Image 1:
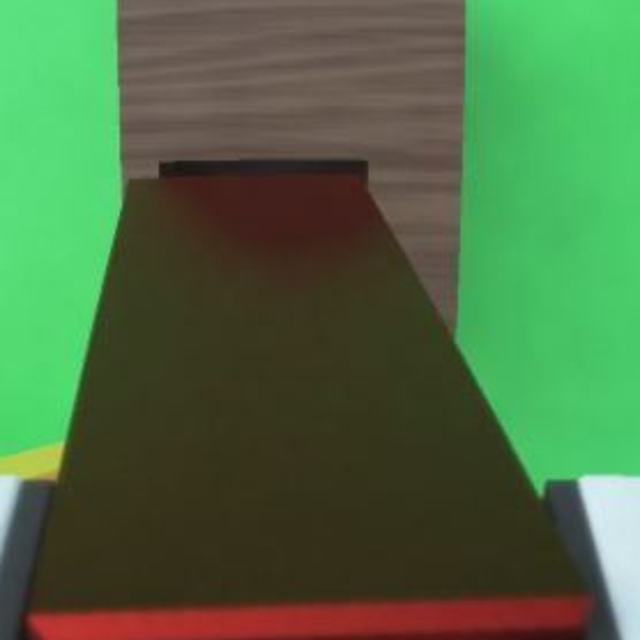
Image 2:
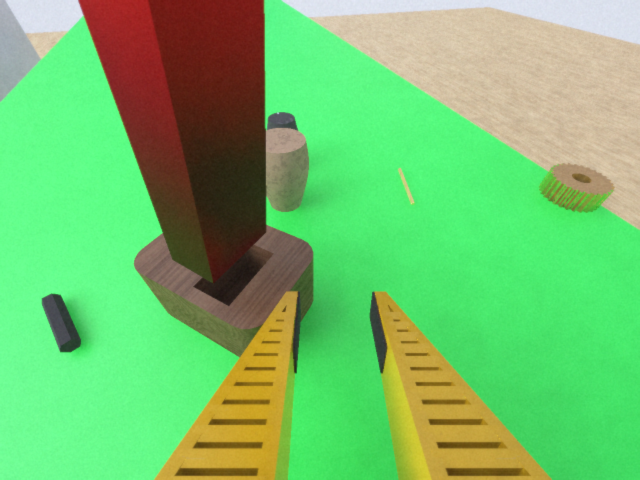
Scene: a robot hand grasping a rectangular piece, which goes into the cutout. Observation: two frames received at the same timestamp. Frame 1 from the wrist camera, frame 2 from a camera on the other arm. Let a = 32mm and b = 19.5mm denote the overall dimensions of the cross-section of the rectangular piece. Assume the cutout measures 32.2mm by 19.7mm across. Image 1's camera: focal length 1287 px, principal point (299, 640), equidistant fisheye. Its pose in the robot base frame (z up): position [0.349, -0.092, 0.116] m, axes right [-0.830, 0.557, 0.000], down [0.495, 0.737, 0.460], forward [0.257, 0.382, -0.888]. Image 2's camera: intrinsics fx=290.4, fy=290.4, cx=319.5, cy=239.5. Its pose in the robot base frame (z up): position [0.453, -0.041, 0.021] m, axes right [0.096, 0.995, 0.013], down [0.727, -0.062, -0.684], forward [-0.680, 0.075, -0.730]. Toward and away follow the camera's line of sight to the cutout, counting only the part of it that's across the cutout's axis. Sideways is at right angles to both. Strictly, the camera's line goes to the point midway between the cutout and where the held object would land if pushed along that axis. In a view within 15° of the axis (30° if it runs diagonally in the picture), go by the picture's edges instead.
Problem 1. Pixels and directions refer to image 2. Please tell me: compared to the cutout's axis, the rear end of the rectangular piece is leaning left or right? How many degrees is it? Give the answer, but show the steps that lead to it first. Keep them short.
Tip at (223, 247)
50 mm back along its center line: (203, 126)
If it were straight, that would be at (181, 127)
The difference has a component of 20.8 px right
At about 3.77 px/mm, that's 20.8 / 3.77 = 5.5 mm
Its rear end leans asin(5.5 / 50) = 6° that way, so its tip points left
Answer: 6 degrees right
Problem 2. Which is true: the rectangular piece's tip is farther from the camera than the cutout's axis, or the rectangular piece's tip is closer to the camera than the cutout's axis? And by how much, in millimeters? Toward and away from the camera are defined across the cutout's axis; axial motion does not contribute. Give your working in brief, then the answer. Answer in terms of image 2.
Tip at (223, 247), cutout at (235, 269)
Gap along the axis ≈ 17.2 mm
Pushed straight in, it lands at (232, 272)
Its miss has a component of 2.3 px closer to the camera
Scale that way ≈ 1.72 px/mm
Offset = 2.3 / 1.72 = 1.3 mm
Answer: 1.3 mm closer
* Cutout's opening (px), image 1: (263, 221)
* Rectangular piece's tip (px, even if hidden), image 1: (244, 239)
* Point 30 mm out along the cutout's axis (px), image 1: (257, 255)
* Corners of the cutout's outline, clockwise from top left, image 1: (158, 161), (368, 160), (367, 283), (162, 284)
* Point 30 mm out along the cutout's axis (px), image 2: (219, 220)
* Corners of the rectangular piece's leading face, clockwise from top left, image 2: (178, 261), (230, 218), (262, 234), (213, 281)
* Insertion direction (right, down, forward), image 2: [-0.01, 0.68, 0.73]
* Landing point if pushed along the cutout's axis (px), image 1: (248, 221)
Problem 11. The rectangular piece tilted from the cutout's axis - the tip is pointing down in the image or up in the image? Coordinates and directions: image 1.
Up
